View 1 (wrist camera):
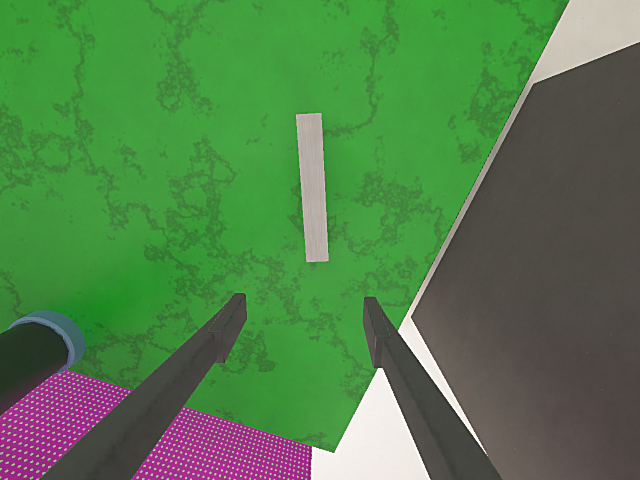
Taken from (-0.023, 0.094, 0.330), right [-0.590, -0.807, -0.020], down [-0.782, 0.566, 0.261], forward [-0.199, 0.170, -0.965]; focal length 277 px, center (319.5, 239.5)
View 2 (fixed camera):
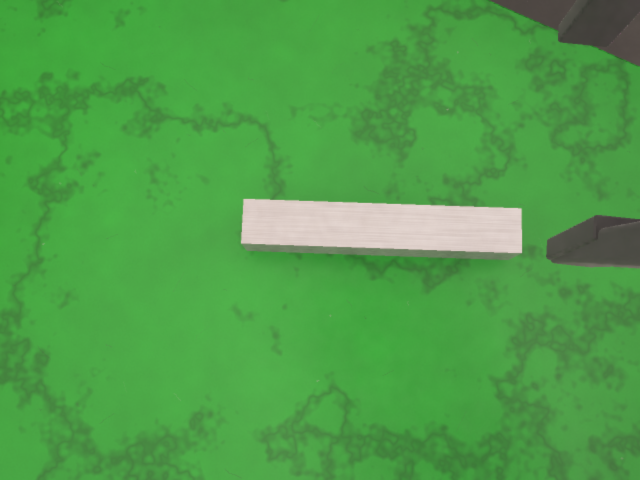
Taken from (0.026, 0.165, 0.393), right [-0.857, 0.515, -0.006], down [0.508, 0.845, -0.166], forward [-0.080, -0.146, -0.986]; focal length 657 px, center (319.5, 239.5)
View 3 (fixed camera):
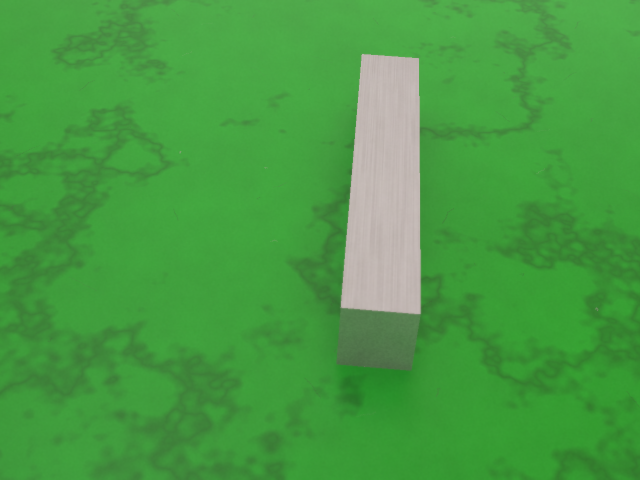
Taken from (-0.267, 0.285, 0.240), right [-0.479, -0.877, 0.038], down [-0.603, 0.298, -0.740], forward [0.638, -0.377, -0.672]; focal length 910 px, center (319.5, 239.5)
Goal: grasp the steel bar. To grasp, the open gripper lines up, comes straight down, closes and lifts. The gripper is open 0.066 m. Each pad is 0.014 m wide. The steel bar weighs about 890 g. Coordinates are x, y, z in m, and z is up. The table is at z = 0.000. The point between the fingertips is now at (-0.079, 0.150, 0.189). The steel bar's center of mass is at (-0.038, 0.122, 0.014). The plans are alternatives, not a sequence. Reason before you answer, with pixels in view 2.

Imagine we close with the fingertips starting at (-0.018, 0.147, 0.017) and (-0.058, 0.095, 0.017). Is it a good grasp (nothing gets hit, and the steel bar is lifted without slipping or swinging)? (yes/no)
Open fingertips: (373, 284) and (385, 174)
Their height above the table: 0.017 m
Way in: clear.
The fingers overlap it by 0.011 m from their tips.
Width at the pads: 0.026 m
Once gripped, the pads press on it about 5° from head-on.
Weight: about 890 g
Center of mass: (379, 230), 0.001 m horizontally from the middle of where it's gripped
The pads can hold that.
Answer: yes

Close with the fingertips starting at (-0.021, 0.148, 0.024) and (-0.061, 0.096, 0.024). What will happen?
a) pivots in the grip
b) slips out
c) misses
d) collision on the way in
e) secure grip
Open fingertips: (379, 282) and (391, 170)
Their height above the table: 0.024 m
Way in: clear.
The fingers overlap it by 0.005 m from their tips.
Width at the pads: 0.026 m
Once gripped, the pads press on it about 5° from head-on.
Weight: about 890 g
Center of mass: (379, 230), 0.003 m horizontally from the middle of where it's gripped
The pads can hold that.
Answer: e
